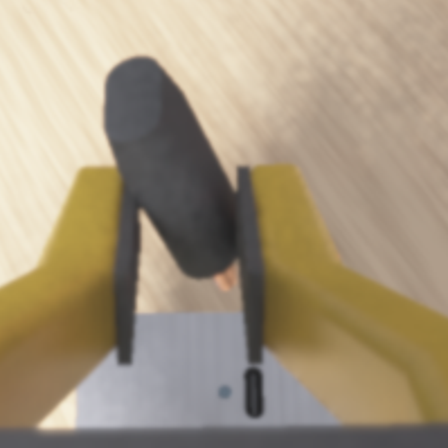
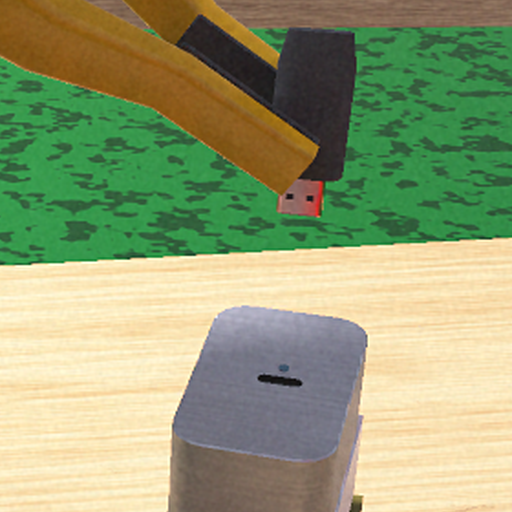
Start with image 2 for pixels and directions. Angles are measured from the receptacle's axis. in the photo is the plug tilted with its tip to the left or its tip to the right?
left
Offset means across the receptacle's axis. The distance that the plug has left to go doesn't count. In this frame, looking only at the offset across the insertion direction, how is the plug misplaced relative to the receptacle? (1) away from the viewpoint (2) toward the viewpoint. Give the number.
1
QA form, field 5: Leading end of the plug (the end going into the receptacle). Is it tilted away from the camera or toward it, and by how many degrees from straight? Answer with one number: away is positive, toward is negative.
-18°
